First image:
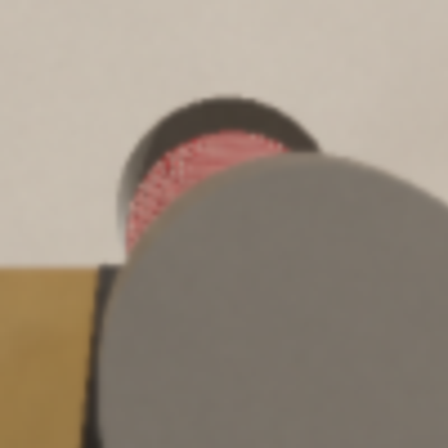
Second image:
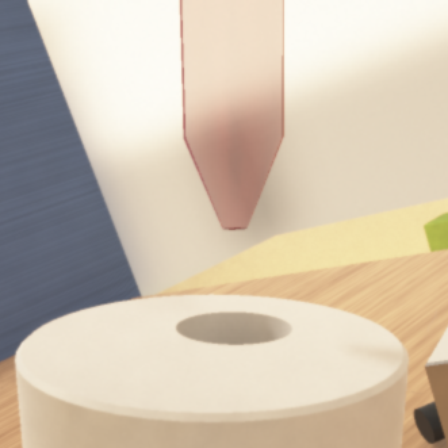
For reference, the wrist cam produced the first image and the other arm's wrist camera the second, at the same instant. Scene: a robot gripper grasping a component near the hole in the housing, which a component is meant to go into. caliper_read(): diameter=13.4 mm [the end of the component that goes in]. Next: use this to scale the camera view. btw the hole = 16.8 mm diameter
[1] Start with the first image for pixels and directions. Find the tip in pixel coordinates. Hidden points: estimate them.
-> [222, 224]
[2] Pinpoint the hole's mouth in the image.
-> [227, 209]
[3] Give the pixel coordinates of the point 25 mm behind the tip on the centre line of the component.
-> [241, 257]
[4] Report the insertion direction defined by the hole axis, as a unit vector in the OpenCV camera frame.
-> [0.01, 0.14, 0.99]
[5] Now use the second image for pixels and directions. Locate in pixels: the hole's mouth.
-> [233, 327]
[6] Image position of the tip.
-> [234, 228]
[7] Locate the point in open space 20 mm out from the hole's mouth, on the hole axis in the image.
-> [235, 184]
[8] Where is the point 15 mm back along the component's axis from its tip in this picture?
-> [233, 114]
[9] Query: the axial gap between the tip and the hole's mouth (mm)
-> 14.1
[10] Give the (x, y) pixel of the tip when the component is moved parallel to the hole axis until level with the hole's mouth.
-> [233, 327]
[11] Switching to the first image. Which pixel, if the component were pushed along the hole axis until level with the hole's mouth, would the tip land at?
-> [226, 209]
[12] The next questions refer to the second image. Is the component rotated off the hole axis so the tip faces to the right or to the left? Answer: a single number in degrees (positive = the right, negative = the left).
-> 1
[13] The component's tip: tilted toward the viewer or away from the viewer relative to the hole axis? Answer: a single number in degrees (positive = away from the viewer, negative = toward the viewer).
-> -4
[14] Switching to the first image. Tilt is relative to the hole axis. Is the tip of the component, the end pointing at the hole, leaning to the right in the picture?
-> No
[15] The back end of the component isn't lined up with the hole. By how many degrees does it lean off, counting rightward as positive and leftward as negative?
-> +4°
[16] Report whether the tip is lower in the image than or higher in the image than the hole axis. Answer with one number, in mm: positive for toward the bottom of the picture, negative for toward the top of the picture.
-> 0.0
